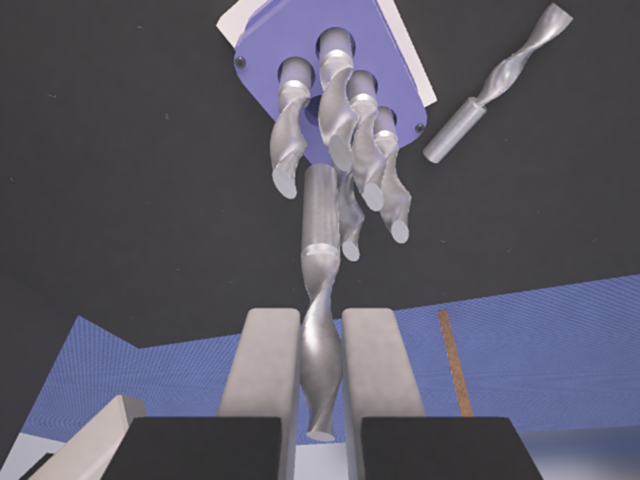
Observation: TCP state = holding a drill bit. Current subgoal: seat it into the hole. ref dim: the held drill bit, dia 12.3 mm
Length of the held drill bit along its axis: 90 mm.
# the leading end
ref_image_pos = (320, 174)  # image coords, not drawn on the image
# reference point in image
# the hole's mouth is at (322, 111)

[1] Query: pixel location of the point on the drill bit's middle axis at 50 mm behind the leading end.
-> (320, 284)

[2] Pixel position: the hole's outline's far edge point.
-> (321, 127)

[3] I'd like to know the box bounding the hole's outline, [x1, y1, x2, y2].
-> [304, 94, 339, 127]

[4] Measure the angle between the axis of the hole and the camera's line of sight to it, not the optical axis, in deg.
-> 30°

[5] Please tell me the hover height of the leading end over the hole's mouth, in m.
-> 0.039 m

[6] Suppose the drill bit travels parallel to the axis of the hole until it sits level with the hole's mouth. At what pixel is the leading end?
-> (321, 118)

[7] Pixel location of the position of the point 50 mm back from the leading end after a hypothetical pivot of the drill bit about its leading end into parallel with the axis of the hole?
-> (319, 283)

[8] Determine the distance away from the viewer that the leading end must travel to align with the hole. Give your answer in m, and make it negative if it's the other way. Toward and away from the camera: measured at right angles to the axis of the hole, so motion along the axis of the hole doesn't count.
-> -0.004

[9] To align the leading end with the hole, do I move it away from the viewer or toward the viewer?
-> Toward

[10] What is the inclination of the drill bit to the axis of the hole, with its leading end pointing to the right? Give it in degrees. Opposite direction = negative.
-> 0
